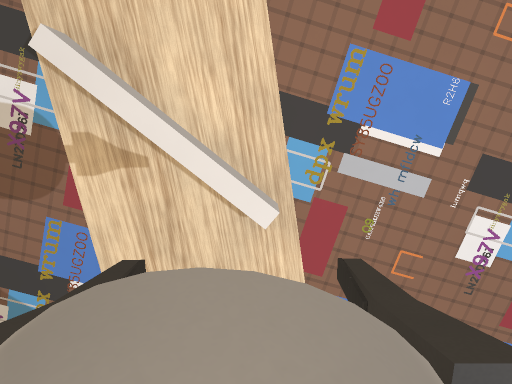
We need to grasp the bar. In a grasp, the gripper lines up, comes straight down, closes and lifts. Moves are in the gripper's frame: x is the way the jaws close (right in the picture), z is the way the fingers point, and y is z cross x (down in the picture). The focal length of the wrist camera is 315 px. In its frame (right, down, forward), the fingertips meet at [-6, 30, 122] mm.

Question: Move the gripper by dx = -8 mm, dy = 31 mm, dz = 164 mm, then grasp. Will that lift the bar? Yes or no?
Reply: No

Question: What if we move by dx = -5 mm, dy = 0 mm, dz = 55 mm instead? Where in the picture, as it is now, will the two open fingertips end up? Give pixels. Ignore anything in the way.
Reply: [170, 223] and [303, 222]

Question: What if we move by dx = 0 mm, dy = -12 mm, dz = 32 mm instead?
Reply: [166, 215] and [322, 213]

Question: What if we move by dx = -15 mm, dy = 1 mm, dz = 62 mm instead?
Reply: [158, 220] and [285, 219]

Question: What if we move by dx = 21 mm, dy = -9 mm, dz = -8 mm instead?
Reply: [193, 255] and [402, 253]
